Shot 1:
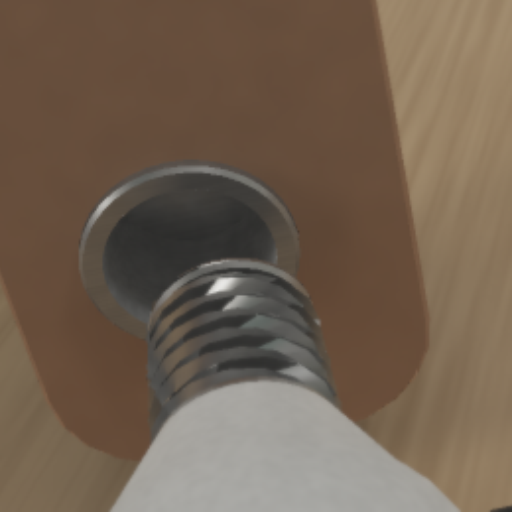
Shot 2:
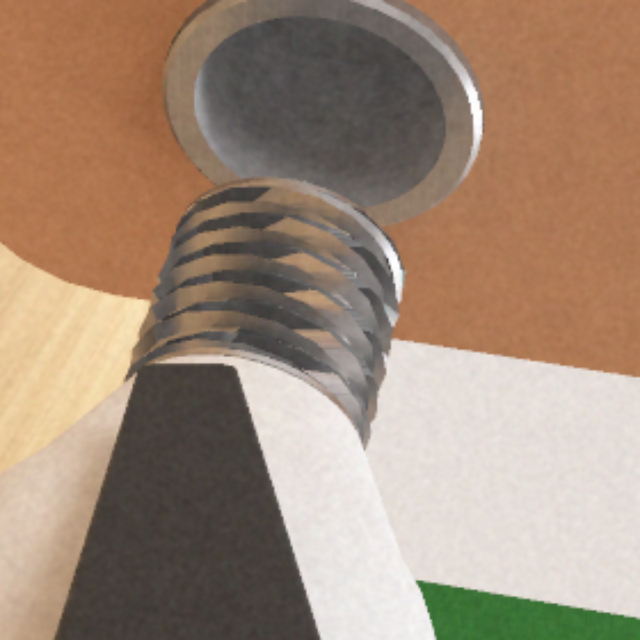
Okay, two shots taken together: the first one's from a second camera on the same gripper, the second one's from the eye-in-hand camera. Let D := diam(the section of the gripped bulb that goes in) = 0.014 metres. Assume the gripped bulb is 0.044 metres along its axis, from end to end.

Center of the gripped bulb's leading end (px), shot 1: (231,322)
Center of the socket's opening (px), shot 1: (190,263)
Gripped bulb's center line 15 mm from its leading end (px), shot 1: (253,470)
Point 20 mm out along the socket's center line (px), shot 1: (196,435)
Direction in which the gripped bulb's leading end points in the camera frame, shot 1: [-0.12, -0.44, 0.89]
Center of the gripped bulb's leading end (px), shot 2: (289,255)
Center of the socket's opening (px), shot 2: (318,116)
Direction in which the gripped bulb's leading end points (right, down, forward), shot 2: [0.23, -0.66, 0.72]
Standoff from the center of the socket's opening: 8.8 mm
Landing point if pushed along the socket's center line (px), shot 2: (316,154)
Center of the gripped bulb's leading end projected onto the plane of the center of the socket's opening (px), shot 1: (225,256)
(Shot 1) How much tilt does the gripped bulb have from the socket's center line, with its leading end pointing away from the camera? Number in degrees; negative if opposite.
-0.9
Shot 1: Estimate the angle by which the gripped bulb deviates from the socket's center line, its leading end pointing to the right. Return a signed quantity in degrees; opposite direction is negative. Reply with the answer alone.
-2.4
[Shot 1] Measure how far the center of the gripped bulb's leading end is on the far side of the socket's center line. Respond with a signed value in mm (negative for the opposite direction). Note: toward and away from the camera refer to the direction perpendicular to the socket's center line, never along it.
-0.5
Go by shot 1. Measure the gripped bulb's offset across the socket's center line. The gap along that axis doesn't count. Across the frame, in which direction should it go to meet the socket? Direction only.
left
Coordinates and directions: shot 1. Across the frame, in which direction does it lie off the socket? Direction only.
right
